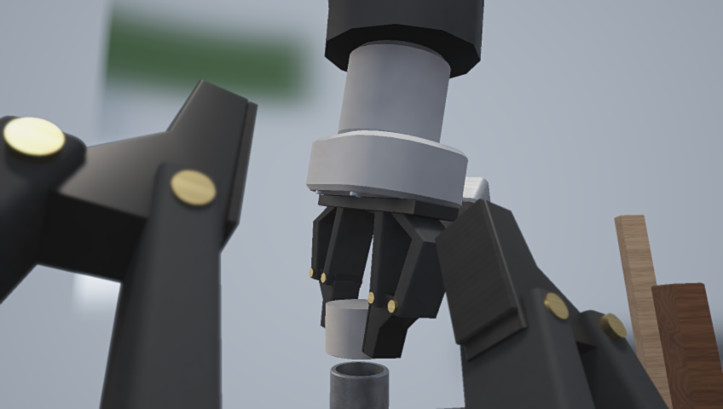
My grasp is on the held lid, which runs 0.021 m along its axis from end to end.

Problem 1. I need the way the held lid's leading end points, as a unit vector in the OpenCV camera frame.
[-0.01, 1.00, -0.07]

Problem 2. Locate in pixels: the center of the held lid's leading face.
(360, 350)

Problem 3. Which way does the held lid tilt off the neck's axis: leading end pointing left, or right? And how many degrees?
0°

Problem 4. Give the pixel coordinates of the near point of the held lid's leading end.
(360, 359)

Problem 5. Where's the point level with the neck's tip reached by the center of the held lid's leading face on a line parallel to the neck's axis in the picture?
(359, 368)

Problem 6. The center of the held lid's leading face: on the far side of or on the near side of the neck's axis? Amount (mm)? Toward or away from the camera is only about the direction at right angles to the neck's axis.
Near side, 0.1 mm

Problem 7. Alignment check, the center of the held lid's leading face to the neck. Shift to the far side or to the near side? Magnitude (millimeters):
Far side, 0.1 mm

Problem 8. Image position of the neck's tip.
(359, 368)

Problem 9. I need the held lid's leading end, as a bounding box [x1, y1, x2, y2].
[325, 342, 395, 359]

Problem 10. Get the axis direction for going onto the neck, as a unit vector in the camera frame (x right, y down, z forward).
[-0.01, 1.00, -0.06]

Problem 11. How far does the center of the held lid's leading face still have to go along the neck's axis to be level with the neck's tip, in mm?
8.1 mm
